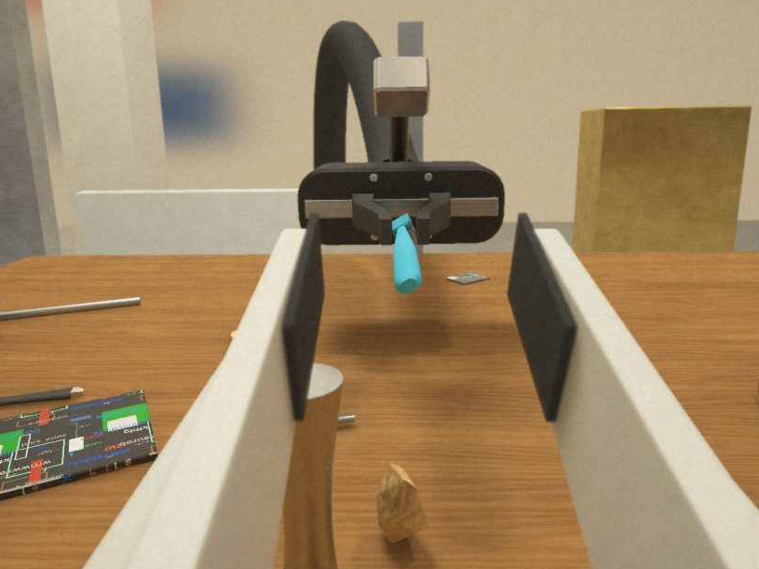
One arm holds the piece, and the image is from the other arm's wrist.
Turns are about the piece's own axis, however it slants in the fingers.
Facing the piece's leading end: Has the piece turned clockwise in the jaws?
no
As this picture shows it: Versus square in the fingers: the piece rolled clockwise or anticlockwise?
anticlockwise
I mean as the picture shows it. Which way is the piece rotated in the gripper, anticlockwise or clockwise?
anticlockwise
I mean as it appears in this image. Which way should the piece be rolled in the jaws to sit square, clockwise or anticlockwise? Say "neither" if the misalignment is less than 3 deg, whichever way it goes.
clockwise
